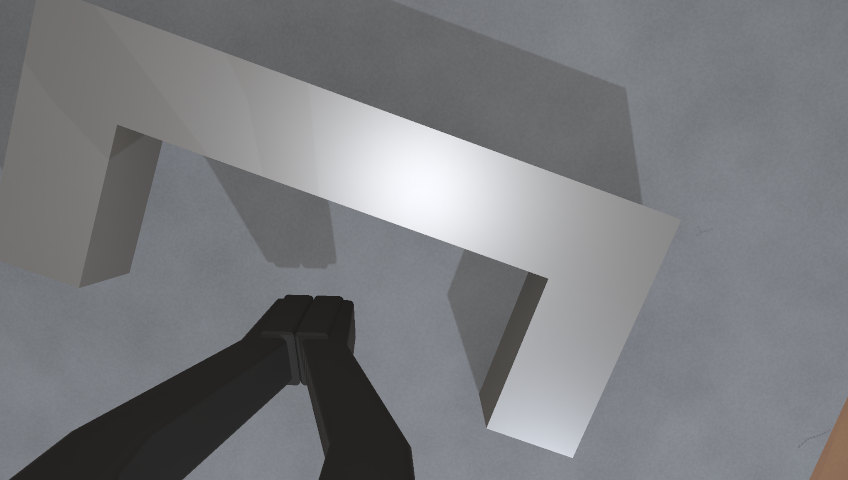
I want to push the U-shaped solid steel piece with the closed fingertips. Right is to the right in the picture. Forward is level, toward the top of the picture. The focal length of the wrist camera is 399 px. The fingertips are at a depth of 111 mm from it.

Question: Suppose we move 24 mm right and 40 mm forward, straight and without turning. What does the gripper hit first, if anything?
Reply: The U-shaped solid steel piece

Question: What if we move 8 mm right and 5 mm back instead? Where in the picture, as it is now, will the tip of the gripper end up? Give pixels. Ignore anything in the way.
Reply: (346, 338)

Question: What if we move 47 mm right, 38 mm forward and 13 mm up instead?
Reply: (494, 180)

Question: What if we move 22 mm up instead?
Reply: (288, 352)

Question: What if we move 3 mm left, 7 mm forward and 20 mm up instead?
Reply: (279, 319)

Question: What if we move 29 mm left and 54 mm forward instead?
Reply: (197, 121)
